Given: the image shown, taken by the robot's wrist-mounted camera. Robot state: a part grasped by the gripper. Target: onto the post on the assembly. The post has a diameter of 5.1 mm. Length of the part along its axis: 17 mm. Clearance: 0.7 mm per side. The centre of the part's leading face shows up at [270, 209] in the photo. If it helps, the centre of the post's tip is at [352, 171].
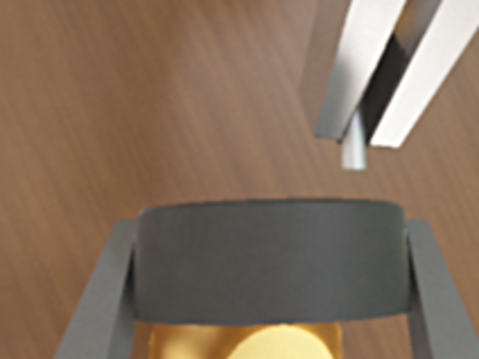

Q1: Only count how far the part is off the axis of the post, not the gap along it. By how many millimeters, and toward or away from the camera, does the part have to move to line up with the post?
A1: 12 mm away from the camera.

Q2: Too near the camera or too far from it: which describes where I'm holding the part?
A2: Too near the camera.

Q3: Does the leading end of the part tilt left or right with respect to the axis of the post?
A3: Left

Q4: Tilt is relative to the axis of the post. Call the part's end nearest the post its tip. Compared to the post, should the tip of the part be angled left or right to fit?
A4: Right.

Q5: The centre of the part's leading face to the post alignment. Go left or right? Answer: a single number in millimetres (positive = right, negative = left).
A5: +15

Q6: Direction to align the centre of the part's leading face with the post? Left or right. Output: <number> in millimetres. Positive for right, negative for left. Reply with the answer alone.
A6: +15

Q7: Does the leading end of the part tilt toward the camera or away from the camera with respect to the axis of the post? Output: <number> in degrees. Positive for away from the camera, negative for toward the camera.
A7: -6

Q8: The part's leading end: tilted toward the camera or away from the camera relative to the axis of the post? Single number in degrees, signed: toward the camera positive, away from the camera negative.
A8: +6

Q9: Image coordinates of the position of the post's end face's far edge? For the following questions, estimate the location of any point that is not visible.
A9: [351, 174]

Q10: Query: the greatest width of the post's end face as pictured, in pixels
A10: 27 px

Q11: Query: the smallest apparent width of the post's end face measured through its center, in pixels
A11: 6 px

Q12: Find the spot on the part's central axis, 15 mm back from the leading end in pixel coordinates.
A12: [272, 301]

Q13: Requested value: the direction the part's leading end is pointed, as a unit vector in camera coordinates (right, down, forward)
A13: [-0.03, -0.97, 0.23]

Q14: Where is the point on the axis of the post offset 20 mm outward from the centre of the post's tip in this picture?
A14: [354, 280]

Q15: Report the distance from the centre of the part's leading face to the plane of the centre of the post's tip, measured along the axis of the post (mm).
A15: 9 mm

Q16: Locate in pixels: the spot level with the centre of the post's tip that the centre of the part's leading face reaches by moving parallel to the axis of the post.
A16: [271, 155]

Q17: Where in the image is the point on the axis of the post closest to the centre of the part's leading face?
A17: [353, 220]
